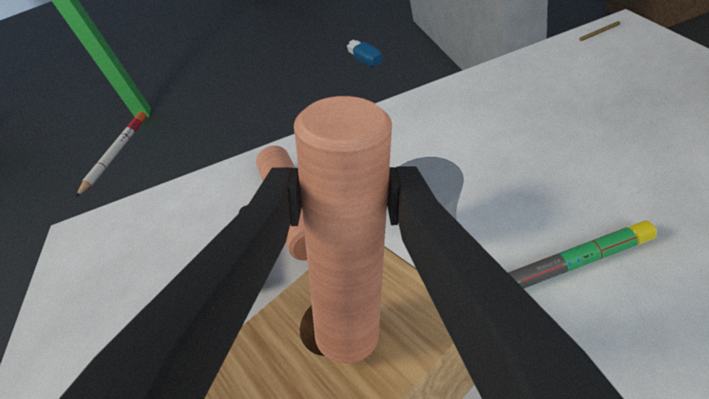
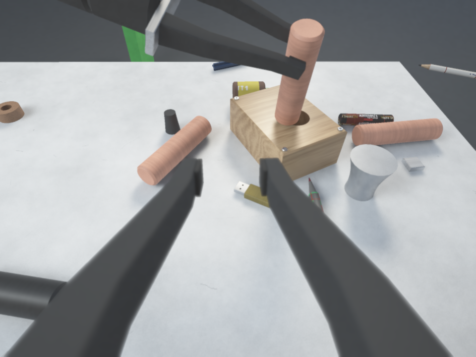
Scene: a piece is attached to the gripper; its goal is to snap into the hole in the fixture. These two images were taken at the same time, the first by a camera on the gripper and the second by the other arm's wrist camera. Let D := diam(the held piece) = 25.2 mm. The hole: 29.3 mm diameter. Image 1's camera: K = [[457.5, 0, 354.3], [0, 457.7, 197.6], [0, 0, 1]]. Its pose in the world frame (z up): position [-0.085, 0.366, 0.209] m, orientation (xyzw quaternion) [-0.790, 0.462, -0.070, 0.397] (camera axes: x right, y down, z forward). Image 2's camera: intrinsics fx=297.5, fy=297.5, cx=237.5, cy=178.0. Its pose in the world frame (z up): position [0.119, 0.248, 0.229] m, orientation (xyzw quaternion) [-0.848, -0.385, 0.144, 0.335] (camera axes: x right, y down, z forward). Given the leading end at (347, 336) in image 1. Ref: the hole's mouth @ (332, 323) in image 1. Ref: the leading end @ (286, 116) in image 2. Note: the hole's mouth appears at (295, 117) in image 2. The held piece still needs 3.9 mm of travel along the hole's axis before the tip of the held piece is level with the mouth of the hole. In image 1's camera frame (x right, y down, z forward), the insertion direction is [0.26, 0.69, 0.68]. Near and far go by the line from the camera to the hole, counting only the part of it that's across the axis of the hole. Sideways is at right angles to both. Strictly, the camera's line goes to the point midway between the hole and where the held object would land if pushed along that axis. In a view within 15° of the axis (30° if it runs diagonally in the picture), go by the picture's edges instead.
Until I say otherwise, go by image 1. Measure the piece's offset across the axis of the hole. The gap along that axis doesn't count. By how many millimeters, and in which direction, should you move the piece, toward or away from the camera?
12 mm away from the camera
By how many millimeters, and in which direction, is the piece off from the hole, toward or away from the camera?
12 mm toward the camera
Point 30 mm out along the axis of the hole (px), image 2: (300, 91)
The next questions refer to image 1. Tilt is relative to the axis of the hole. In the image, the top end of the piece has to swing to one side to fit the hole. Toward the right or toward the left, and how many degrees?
Toward the left, 15°
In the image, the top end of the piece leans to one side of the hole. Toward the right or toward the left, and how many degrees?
Toward the right, 15°
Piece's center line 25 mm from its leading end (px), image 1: (346, 298)
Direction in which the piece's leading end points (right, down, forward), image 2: [-0.01, 0.46, 0.89]
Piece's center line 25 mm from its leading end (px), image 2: (290, 100)
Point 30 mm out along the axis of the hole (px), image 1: (309, 282)
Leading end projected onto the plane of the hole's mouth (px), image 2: (286, 120)
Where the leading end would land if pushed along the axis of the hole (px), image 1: (349, 341)
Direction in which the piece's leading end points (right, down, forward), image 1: [0.00, 0.75, 0.66]
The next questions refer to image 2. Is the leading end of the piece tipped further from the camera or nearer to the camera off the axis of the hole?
Further
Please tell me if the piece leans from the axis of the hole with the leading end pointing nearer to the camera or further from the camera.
Further
